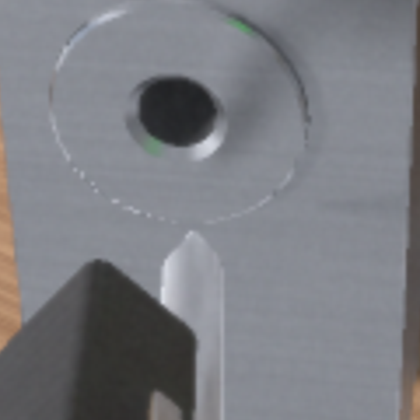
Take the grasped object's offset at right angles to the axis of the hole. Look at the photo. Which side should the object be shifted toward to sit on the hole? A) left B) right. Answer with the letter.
A
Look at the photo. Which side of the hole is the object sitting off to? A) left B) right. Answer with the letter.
B
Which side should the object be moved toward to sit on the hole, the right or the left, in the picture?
left
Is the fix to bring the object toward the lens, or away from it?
Toward the lens, 7 mm.
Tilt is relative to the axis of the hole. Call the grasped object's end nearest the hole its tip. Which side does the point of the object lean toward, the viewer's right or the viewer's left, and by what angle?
The viewer's left, 6°
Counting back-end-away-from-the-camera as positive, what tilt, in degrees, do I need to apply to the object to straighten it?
14 degrees
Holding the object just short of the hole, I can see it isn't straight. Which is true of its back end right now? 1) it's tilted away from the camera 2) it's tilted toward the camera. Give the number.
2
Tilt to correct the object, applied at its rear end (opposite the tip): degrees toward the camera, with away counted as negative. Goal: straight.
-14°
